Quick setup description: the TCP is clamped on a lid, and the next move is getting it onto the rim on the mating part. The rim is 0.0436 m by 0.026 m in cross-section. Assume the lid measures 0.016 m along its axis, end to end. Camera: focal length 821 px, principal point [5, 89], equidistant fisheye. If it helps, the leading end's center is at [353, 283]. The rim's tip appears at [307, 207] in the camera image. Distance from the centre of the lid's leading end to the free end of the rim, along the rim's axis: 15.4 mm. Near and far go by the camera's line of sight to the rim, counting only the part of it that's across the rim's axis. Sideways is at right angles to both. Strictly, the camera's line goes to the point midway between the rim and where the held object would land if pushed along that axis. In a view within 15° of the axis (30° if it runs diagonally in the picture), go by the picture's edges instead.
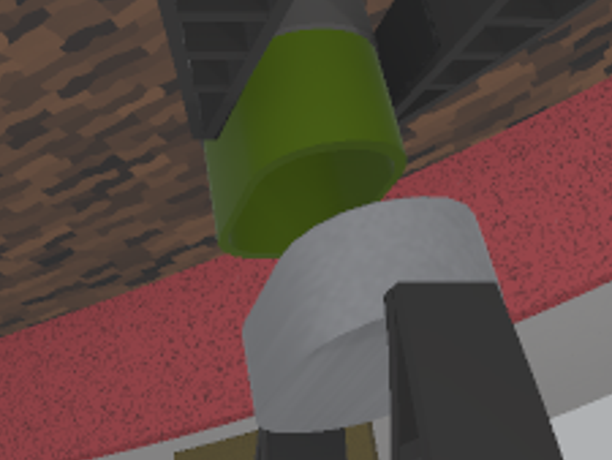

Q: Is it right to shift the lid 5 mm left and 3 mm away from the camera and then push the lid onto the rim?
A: Not yet. Tilt the lid's tail end 3° left and 6° away from the camera, pivoting on its leading end. Then make that move, and guide it straight on.
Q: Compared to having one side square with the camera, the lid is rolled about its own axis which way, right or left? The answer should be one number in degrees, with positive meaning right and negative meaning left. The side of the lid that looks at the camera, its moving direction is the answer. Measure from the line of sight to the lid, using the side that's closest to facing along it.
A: 27
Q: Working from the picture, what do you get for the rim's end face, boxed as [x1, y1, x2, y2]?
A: [217, 140, 407, 258]
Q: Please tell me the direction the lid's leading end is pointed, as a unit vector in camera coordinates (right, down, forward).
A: [-0.02, -0.76, 0.65]
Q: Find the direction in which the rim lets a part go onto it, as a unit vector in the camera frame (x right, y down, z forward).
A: [-0.01, -0.83, 0.56]
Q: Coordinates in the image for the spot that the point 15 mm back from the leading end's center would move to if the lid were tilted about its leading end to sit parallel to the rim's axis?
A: [369, 378]
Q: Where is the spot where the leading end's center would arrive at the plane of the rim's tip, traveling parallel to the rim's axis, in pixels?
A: [335, 194]
